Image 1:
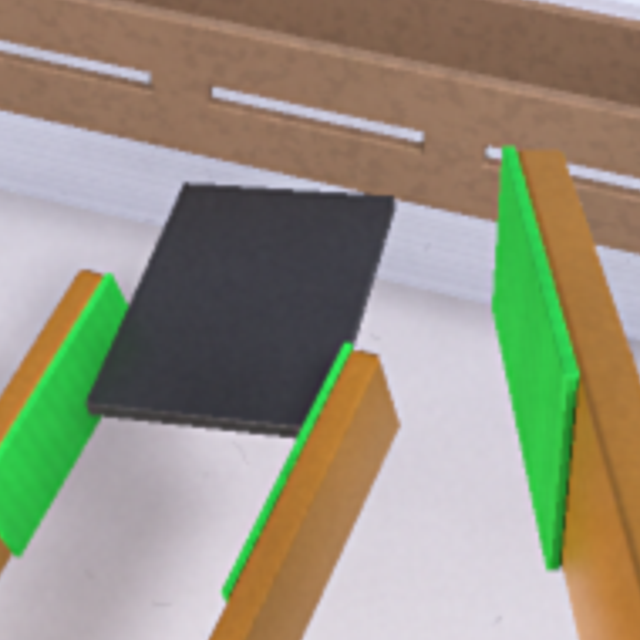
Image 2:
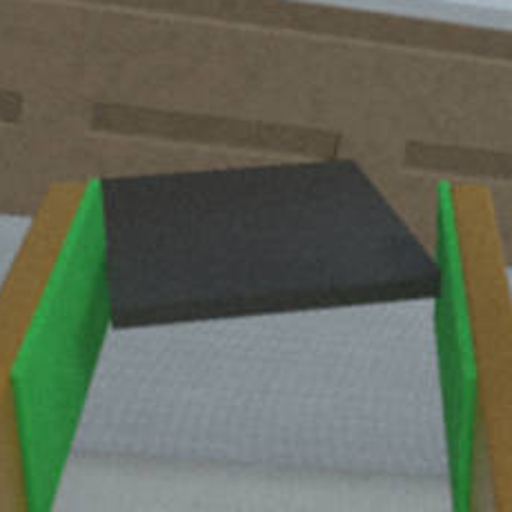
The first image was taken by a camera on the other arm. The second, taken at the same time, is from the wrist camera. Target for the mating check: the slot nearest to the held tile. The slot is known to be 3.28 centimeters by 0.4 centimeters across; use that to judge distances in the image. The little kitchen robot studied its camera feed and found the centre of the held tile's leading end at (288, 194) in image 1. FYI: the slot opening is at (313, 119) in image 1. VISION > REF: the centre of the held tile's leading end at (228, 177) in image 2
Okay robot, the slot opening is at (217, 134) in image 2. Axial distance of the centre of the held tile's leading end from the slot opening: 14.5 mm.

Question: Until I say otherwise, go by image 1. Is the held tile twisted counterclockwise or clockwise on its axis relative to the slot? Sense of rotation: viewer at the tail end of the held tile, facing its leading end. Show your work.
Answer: Across its leading end, its midline runs from (185, 187) to (395, 201)
Matched to the slot, that would run from (183, 172) to (395, 216)
So it's rolled about 11° counterclockwise
=> counterclockwise
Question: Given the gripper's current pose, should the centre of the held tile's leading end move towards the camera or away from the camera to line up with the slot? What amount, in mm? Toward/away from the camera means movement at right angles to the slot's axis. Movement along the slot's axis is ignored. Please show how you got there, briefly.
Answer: Image 1: leading end at (288, 194), slot at (313, 119)
Image 2: leading end at (228, 177), slot at (217, 134)
Let g be the gap along the axis, d the offset away from image 1's camera, and s the offset to the right in image 1
s ≈ 0.4 mm
In image 1 it looks 11.2 mm out along the axis: 0.77 g + 0.63 d = 11.2
In image 2 it looks 0.3 mm across the axis (right is positive): -0.53 d + 0.85 s = 0.3
Solving: g = 14.5 mm, d = 0.1 mm
=> 0.1 mm towards
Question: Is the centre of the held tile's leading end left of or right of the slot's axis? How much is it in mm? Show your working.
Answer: Leading end at (288, 194), slot at (313, 119)
Gap along the axis ≈ 14.5 mm
Pushed straight in, it lands at (315, 120)
Its miss has a component of 2.6 px right
Scale that way ≈ 6.75 px/mm
Offset = 2.6 / 6.75 = 0.4 mm
=> 0.4 mm right
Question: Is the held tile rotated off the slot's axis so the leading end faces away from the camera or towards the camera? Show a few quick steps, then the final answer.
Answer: Leading end at (288, 194)
30 mm back along its center line: (228, 353)
If it were straight, that would be at (223, 367)
The difference has a component of 13.9 px towards the camera
At about 3.9 px/mm, that's 13.9 / 3.9 = 3.6 mm
Its tail end leans asin(3.6 / 30) = 7° that way, so its leading end points away from the camera
=> away
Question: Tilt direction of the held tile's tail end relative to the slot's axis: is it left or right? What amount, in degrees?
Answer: 0°
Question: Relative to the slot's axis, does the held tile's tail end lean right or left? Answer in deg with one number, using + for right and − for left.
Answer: 0
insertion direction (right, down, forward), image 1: [0.29, -0.72, 0.63]
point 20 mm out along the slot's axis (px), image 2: (228, 194)
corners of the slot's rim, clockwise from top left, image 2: (93, 104), (340, 135), (335, 162), (89, 133)
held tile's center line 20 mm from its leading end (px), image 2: (250, 229)
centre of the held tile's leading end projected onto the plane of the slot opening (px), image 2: (219, 135)
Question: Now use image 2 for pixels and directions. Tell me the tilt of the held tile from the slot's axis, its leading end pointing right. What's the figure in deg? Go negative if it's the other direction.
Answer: -4
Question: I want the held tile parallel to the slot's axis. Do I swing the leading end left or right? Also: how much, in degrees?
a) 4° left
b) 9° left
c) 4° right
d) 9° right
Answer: c
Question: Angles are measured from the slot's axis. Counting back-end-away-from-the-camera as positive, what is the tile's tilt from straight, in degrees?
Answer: -6 degrees
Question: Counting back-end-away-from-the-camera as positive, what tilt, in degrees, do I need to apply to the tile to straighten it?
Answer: 6 degrees
